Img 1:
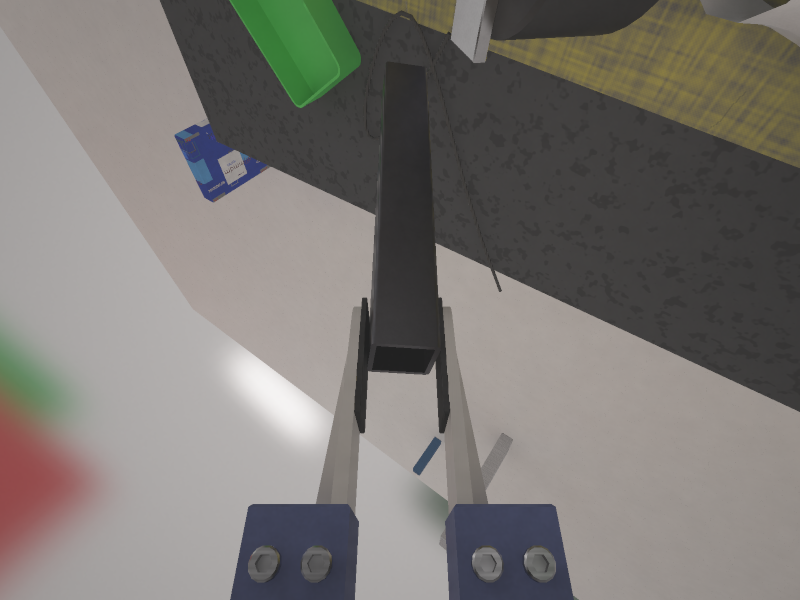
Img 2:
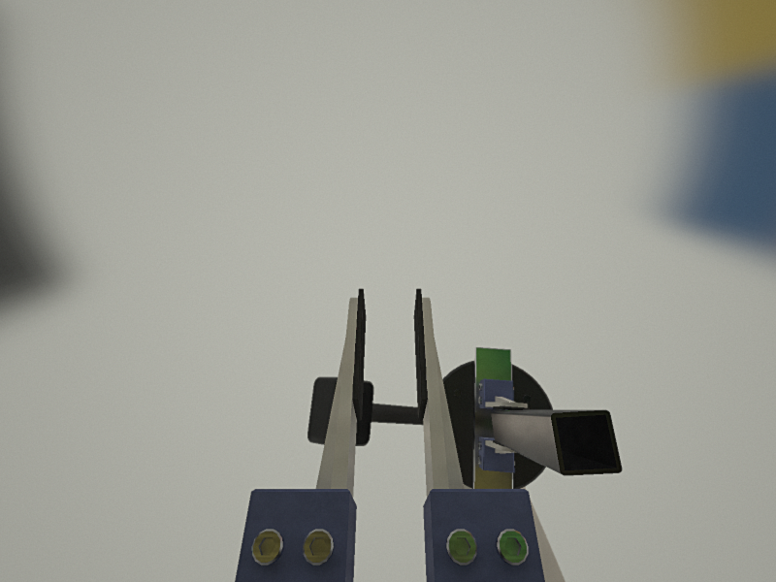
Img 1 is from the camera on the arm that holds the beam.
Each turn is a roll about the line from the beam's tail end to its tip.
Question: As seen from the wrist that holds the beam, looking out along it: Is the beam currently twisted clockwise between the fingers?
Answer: Yes
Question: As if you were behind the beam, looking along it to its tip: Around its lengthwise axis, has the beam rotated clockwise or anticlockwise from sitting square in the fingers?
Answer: Clockwise
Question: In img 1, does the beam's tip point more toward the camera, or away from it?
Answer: Away
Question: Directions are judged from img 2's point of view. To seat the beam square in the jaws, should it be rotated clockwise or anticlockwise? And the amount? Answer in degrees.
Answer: Clockwise, 8°
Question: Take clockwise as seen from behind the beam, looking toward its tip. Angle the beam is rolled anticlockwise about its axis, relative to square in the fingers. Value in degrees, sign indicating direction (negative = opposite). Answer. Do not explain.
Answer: -8
